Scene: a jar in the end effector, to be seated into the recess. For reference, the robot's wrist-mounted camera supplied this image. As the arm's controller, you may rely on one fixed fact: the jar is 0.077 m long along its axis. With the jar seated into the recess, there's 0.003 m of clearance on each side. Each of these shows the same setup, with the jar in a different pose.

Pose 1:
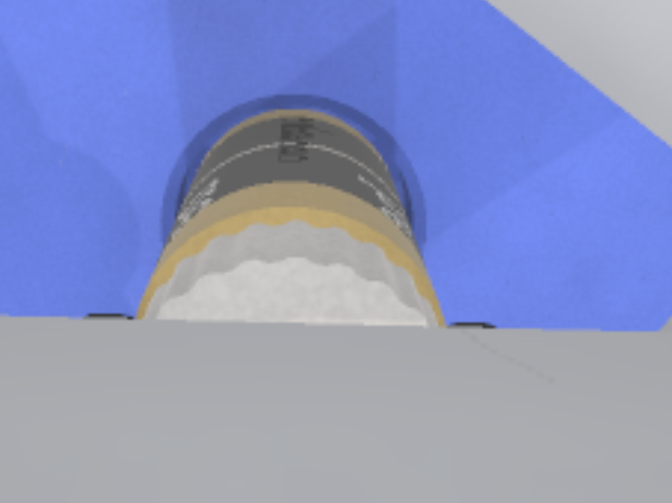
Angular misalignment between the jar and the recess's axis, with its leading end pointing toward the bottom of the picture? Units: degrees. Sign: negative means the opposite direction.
0.0
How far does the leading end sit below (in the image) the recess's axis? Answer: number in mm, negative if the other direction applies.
-3.1
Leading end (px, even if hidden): (293, 211)
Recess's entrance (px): (294, 230)
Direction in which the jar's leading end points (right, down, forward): [-0.01, -0.41, 0.91]

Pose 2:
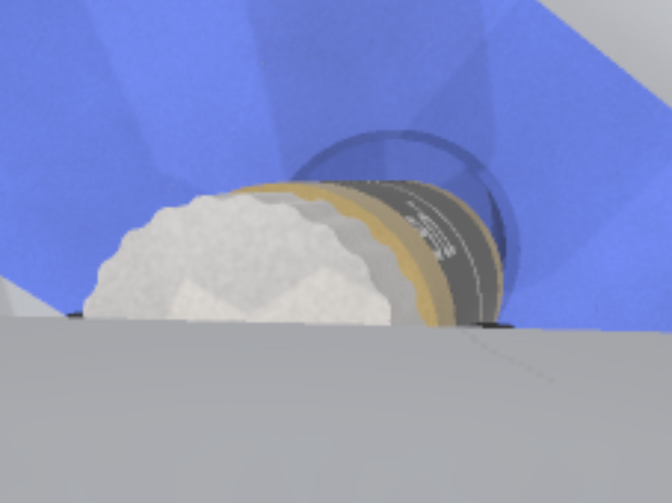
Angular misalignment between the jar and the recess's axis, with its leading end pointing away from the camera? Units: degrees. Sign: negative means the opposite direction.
16.4
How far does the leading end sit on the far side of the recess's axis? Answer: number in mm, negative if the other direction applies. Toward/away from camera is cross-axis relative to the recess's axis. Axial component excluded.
2.2
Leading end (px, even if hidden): (402, 283)
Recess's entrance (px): (391, 259)
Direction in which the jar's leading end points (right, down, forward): [0.27, -0.21, 0.94]
